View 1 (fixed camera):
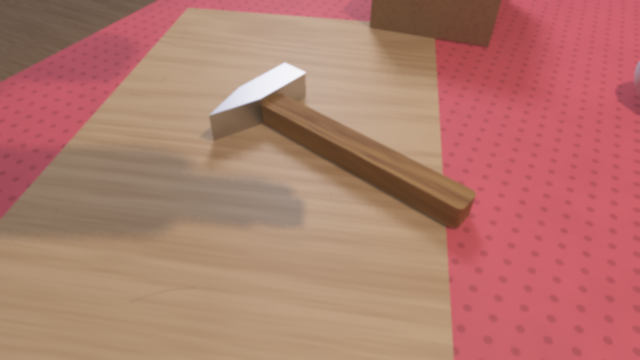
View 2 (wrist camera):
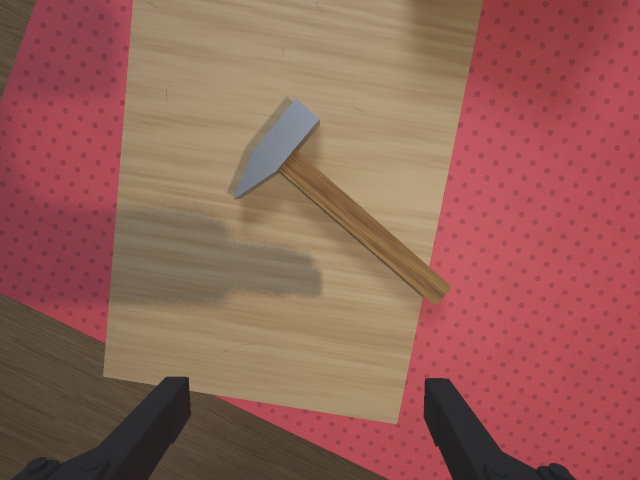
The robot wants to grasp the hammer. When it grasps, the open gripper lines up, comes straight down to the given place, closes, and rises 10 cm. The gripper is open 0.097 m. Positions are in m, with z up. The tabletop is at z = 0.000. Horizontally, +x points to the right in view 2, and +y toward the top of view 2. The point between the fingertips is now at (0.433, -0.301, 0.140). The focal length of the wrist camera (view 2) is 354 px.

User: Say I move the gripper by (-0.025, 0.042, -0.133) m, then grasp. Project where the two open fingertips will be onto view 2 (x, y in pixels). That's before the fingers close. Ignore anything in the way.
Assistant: (222, 247) and (347, 247)

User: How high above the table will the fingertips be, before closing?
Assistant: 0.007 m

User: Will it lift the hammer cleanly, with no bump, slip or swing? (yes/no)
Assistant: no

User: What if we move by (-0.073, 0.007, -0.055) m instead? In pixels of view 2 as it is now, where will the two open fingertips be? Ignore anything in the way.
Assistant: (102, 328) and (270, 328)

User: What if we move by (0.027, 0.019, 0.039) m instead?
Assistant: (225, 413) and (556, 415)

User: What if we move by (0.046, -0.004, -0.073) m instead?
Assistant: (309, 335) and (468, 336)

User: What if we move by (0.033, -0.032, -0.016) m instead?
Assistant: (276, 441) and (484, 443)
